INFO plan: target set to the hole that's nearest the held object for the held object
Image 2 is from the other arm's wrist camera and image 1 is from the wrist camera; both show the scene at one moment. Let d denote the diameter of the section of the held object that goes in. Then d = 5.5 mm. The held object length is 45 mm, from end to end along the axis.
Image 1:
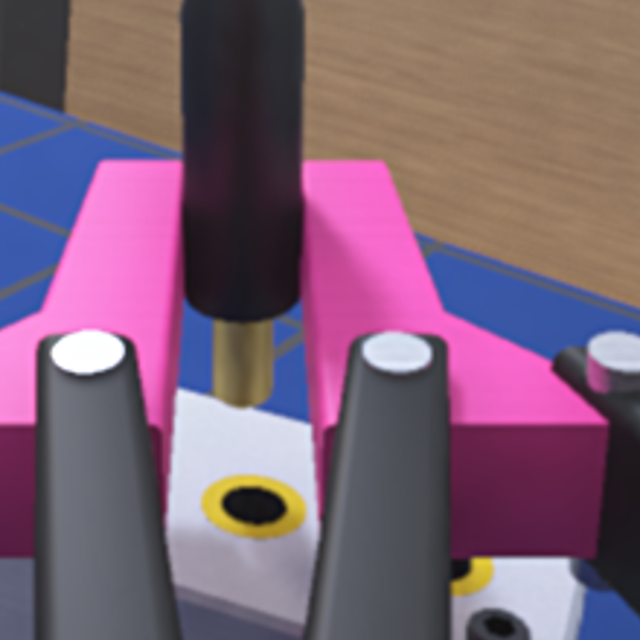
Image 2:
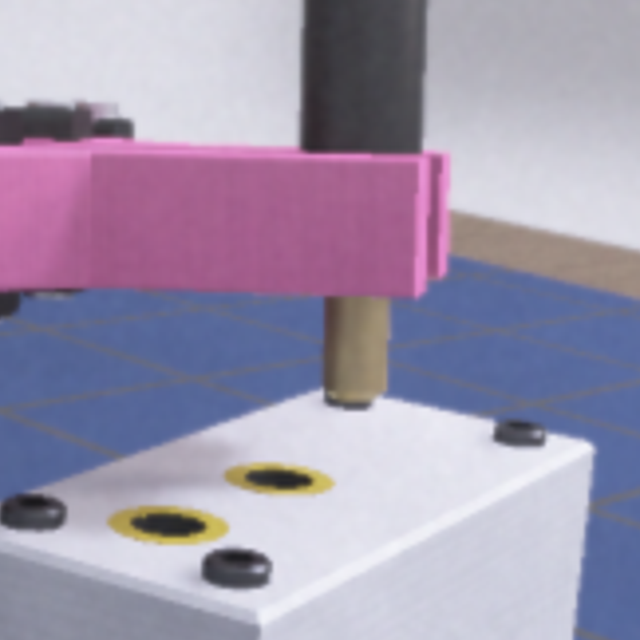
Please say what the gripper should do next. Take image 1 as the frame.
Tilt the held object's back end 5° right and 4° away from the camera, pivoting on its bottom. Shift the held object 2.0 mm right and 5.5 mm towards the camera. Then guide it straight in.
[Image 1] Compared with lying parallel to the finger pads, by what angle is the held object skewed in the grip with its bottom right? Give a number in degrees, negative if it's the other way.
0
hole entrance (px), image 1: (253, 505)
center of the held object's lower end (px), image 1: (242, 397)
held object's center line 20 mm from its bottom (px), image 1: (242, 201)
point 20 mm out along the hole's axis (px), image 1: (274, 302)
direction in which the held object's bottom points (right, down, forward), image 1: [0.00, 0.94, 0.34]
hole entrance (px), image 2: (279, 479)
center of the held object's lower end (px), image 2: (354, 398)
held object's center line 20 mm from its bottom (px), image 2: (360, 161)
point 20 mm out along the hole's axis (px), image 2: (297, 248)
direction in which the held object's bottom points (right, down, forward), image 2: [-0.03, 0.99, 0.11]
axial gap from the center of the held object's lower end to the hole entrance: 7.4 mm
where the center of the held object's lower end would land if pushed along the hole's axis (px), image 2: (346, 482)
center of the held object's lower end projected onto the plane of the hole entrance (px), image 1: (235, 468)
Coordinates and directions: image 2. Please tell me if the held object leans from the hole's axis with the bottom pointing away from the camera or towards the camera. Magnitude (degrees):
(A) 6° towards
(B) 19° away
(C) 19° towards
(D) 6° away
A
